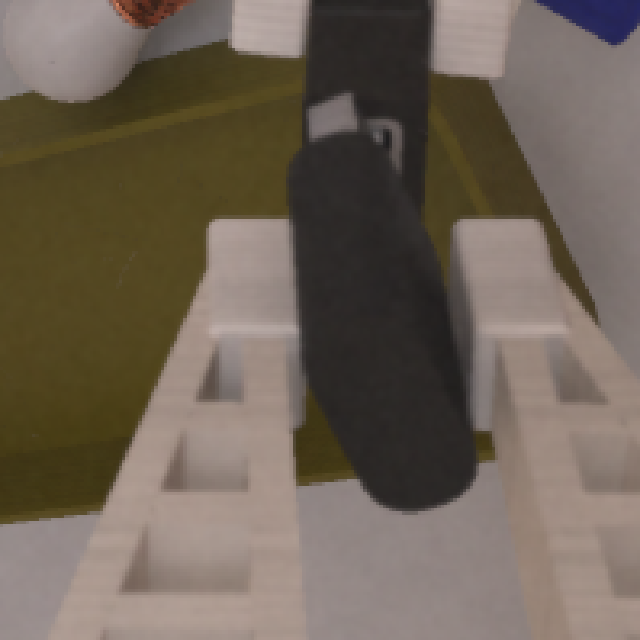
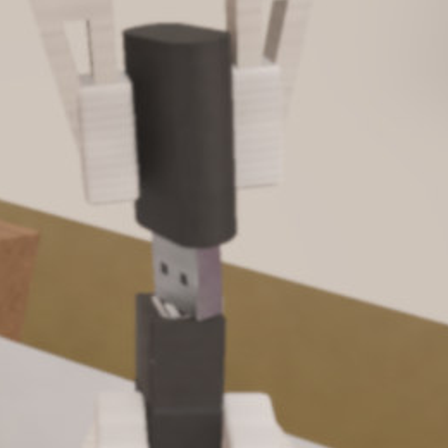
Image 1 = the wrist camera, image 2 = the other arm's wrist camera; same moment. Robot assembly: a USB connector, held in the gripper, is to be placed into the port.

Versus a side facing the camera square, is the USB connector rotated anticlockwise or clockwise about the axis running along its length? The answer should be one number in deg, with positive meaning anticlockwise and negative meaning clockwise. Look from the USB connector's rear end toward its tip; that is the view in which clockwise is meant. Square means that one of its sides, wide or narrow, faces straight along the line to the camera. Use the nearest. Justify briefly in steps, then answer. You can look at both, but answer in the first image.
Across its tip, its midline runs from (331,161) to (377,143)
Square to the camera, that would run from (330,155) to (379,148)
So it's rolled about 16° anticlockwise
Final answer: +16
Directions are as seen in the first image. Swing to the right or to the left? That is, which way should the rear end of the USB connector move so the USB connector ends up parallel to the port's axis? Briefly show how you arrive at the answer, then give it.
Tip at (354,152)
30 mm back along its center line: (380,338)
If it were straight, that would be at (343,386)
The difference has a component of 35.1 px to the right
At about 12.74 px/mm, that's 35.1 / 12.74 = 2.8 mm
Its rear end leans asin(2.8 / 30) = 5° that way, so its tip points to the left
Final answer: Left
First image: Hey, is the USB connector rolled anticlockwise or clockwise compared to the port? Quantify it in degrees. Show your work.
Across its tip, its midline runs from (331,161) to (377,143)
Matched to the port, that would run from (329,152) to (379,151)
So it's rolled about 24° anticlockwise
Final answer: 24° anticlockwise
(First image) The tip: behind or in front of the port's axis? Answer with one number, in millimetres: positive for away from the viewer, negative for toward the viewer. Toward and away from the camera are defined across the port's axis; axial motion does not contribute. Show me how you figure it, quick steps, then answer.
The first image: tip at (354,152), port at (363,179)
The second image: tip at (188,305), port at (178,306)
Let g be the gap along the axis, d the offset away from the first image's camera, and s the offset to the right in the first image
s ≈ -0.9 mm
In the first image it looks -2.4 mm out along the axis: 0.64 g + 0.77 d = -2.4
In the second image it looks 0.1 mm out along the axis: 0.97 g + 0.23 d - 0.03 s = 0.1
Solving: g = 1.0 mm, d = -4.0 mm
Final answer: -4.0
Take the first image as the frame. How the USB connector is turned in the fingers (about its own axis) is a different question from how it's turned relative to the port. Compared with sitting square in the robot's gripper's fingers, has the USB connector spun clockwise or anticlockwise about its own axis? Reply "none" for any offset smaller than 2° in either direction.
Anticlockwise
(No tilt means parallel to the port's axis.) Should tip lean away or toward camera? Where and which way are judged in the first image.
toward
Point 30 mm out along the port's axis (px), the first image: (353,412)
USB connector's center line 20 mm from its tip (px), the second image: (182,176)
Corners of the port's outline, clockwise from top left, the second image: (156,297), (188,296), (202,315), (168,316)
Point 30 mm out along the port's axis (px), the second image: (182,106)
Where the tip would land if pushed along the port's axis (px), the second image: (188,312)
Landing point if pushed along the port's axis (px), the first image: (354,144)
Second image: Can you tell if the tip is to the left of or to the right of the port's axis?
Right
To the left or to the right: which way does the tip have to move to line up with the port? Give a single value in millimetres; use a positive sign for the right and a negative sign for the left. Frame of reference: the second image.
-1.5
